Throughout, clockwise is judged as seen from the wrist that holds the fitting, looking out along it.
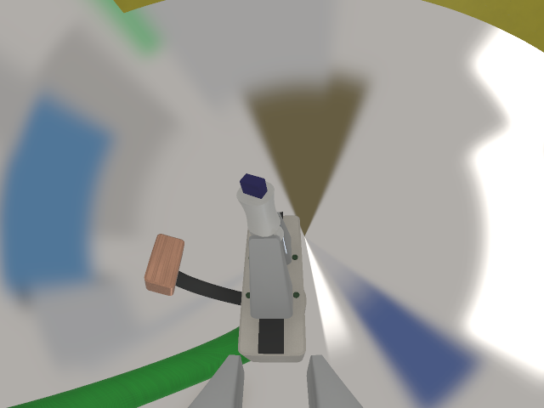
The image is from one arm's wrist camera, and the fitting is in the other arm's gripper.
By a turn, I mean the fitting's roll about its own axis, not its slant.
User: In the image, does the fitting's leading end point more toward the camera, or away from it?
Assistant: toward
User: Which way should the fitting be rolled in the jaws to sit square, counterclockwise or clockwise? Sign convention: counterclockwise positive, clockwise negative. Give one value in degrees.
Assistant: -28.5
